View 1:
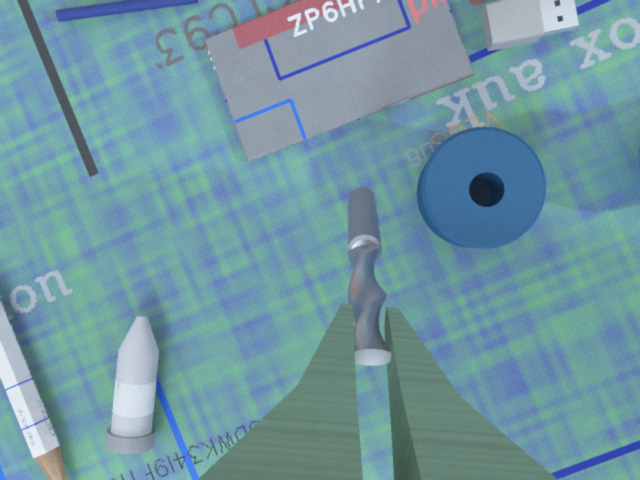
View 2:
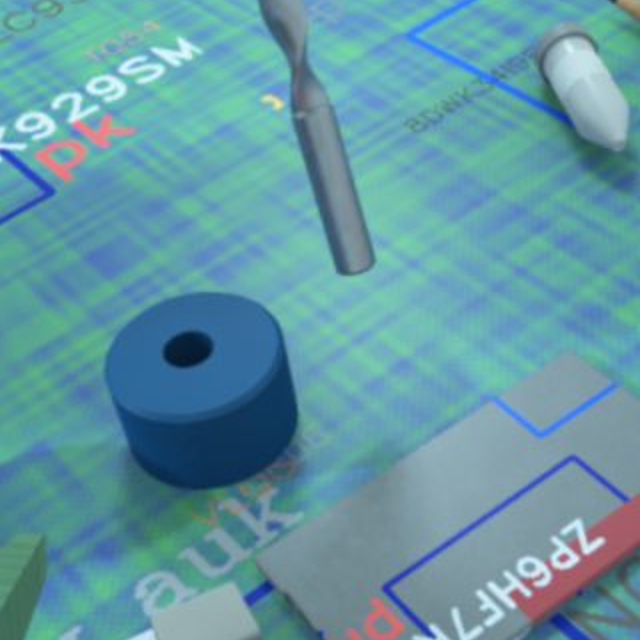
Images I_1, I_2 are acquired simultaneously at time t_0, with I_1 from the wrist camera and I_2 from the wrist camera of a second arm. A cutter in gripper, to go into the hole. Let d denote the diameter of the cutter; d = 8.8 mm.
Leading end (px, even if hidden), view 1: [361, 199]
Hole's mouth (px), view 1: [486, 189]
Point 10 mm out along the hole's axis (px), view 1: [493, 186]
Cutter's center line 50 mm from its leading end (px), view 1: [366, 281]
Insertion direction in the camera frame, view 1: [0.10, 0.00, 1.00]
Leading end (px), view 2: [357, 270]
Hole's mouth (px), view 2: [188, 349]
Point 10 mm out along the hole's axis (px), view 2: [178, 314]
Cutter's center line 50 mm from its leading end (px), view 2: [289, 31]
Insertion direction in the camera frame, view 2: [0.13, 0.66, 0.74]
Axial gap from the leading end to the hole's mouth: 5.5 mm
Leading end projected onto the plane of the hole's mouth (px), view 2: [359, 289]
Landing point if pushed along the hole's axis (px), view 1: [362, 200]

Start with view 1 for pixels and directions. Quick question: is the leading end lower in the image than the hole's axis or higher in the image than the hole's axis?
Lower

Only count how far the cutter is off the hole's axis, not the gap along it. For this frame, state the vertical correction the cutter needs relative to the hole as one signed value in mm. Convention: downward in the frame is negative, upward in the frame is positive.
+3.1 mm

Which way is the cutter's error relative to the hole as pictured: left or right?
Left

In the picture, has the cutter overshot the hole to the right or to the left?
It has overshot to the left.

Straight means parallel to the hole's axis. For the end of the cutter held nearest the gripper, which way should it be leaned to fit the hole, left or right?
left

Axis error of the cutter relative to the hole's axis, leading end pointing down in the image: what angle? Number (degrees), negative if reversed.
-26.3
